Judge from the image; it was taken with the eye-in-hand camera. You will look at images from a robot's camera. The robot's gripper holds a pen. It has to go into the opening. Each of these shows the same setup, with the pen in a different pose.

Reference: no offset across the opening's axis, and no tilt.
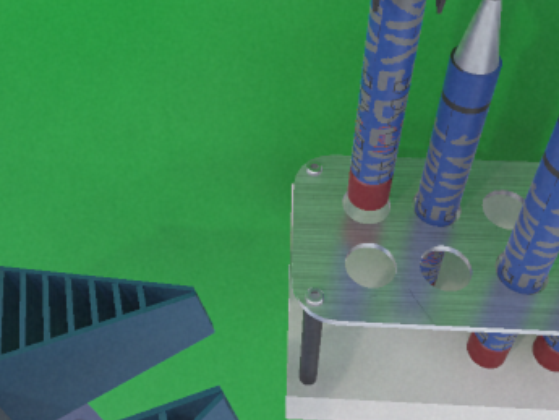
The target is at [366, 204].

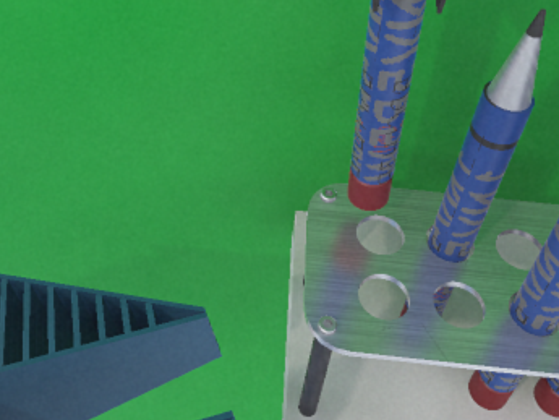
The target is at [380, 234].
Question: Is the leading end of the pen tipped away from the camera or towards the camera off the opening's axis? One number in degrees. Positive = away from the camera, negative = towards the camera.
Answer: 3
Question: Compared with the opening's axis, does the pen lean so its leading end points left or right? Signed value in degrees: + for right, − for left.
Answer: 3

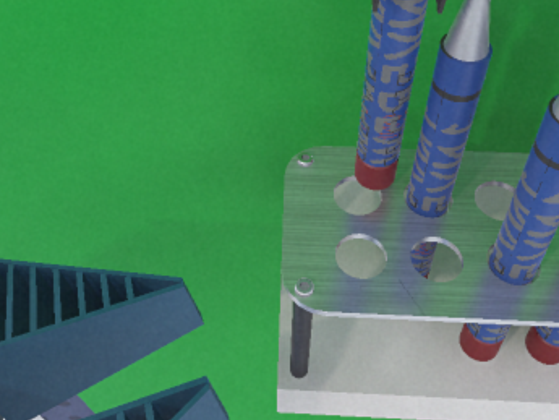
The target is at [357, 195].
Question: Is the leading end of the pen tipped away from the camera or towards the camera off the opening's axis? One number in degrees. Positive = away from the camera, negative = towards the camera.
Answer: 6
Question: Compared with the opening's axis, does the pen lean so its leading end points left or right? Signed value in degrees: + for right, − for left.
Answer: 1

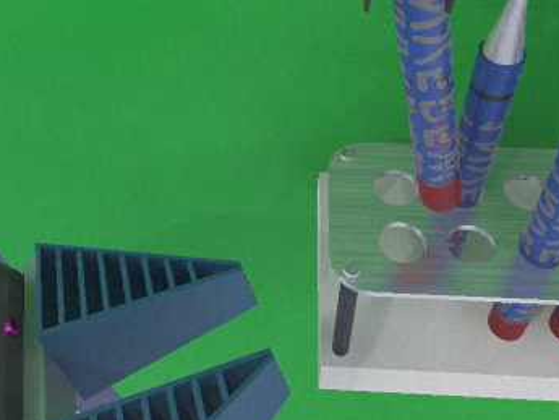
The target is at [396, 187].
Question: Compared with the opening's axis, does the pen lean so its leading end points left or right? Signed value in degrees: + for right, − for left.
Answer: 13

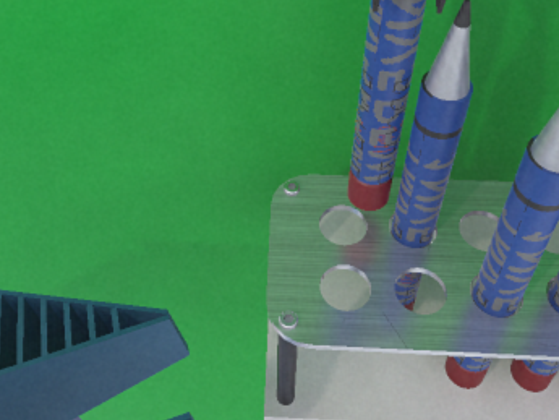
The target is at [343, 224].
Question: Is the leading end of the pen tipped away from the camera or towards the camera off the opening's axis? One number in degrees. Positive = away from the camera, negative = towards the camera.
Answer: 0
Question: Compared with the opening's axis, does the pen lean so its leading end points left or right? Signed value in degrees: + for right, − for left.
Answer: 0

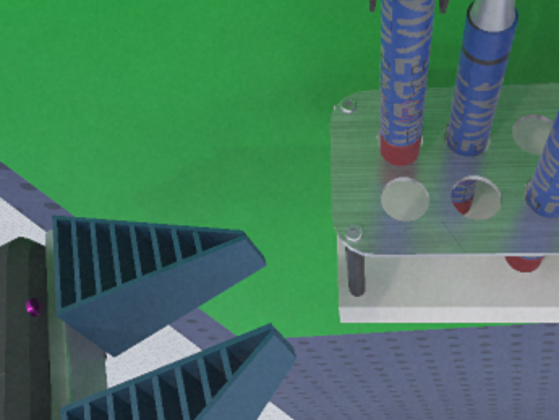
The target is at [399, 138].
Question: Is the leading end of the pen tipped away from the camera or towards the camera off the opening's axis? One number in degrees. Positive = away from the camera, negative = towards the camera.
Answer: 0
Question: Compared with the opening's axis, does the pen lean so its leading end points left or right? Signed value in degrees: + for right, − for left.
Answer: 0

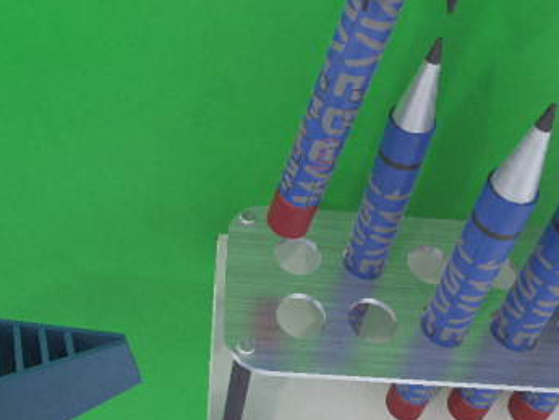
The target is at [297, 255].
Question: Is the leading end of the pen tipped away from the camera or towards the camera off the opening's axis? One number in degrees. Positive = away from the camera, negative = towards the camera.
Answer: -6
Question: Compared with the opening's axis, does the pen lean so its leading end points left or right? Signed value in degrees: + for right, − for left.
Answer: -7

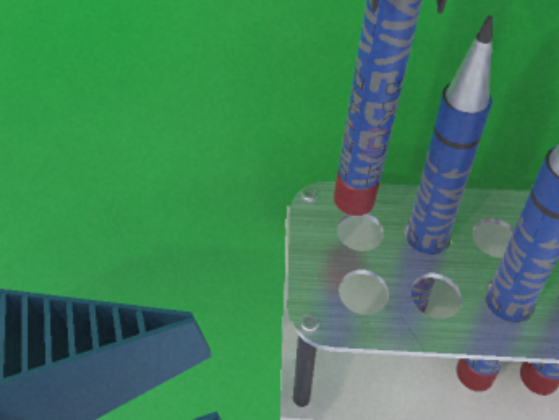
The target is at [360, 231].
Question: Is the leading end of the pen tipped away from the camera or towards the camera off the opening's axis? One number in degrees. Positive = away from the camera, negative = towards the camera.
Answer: -1
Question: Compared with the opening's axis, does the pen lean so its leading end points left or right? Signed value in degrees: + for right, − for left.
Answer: -2
